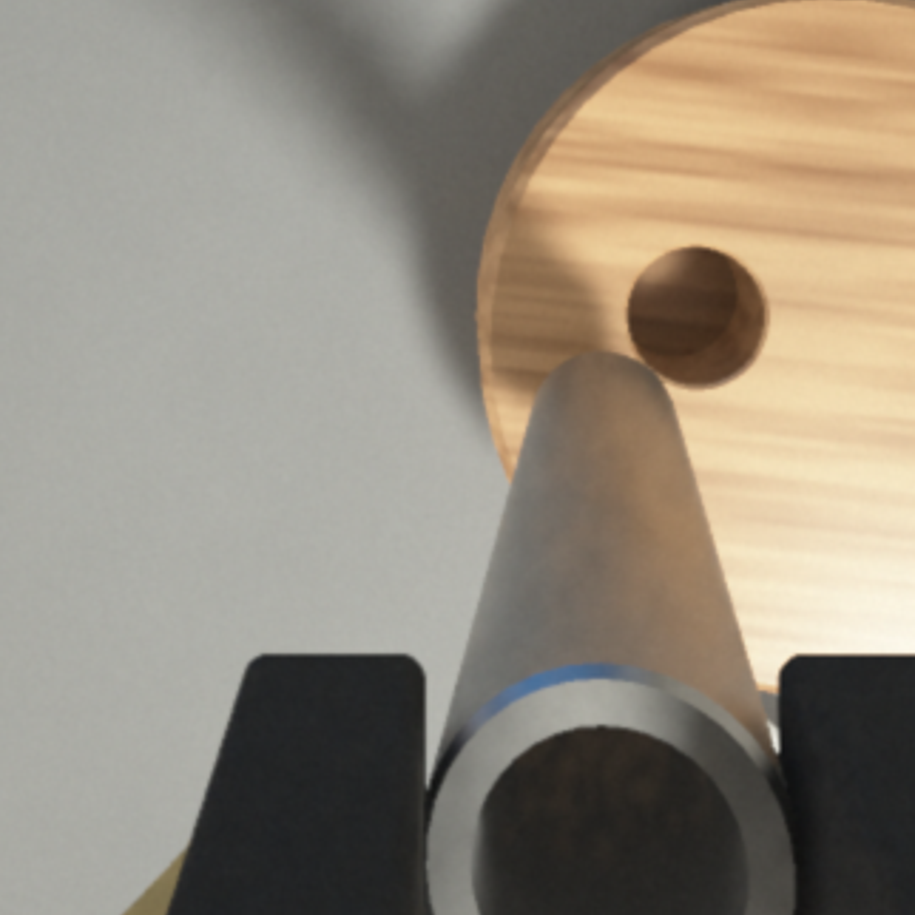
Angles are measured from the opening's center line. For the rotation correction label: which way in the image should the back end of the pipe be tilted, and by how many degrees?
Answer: Right, 6°
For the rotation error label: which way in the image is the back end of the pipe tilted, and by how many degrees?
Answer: Left, 6°
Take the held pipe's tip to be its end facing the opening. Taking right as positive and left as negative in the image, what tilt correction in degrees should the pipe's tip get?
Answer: -6°
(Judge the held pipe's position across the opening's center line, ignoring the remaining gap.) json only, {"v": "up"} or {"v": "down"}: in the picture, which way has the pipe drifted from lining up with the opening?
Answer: {"v": "down"}
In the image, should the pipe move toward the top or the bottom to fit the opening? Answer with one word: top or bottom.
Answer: top
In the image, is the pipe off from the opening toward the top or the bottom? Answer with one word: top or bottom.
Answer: bottom
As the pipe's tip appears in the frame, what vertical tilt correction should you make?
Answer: Tip tilted up
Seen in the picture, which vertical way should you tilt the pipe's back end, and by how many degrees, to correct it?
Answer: Down, 4°
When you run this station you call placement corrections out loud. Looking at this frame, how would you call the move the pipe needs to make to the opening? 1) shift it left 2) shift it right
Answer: 2
